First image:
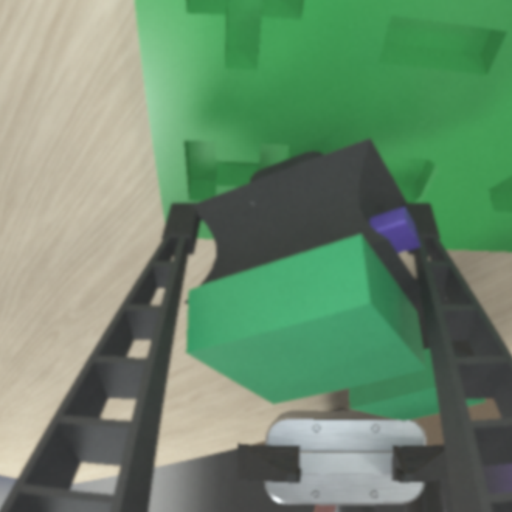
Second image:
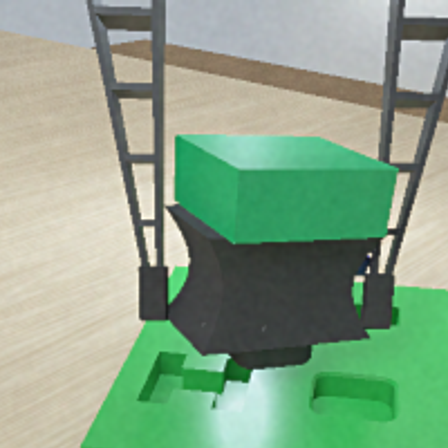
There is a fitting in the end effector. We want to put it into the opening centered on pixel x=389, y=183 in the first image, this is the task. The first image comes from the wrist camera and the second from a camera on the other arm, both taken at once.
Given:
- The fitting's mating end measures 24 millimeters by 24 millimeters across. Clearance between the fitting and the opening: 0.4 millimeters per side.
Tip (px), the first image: (300, 183)
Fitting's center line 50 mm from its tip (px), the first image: (312, 341)
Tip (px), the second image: (262, 352)
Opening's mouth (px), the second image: (354, 395)
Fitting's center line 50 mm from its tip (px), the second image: (281, 174)
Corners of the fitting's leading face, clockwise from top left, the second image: (213, 341), (279, 334), (313, 363), (244, 371)
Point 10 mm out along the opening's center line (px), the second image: (358, 365)
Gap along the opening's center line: 7 mm
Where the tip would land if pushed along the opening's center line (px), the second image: (261, 374)
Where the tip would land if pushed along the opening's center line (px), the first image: (300, 163)
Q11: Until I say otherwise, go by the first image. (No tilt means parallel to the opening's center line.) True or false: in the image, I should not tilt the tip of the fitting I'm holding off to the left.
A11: True
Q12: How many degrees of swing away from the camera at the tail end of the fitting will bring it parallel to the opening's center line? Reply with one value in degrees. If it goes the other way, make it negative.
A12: 5
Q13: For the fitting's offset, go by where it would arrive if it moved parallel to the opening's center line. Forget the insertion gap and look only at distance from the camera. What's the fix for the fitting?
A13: Move it away from the camera.
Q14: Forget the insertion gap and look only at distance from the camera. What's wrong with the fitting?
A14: Too close to the camera.
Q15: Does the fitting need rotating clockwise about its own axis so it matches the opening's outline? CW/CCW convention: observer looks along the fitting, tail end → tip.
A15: Yes
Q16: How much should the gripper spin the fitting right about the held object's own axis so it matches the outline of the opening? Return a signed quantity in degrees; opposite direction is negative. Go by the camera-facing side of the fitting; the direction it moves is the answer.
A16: 32
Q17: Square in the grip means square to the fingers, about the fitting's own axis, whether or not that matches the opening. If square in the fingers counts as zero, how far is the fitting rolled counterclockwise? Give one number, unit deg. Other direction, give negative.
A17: 26
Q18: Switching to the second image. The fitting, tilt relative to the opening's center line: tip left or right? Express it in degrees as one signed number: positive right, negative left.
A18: -2
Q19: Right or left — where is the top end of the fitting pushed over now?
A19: It is pushed over to the right.
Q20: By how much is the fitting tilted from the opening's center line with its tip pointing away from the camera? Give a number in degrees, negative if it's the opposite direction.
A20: -5
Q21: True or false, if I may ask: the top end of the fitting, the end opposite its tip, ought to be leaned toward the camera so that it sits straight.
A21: True
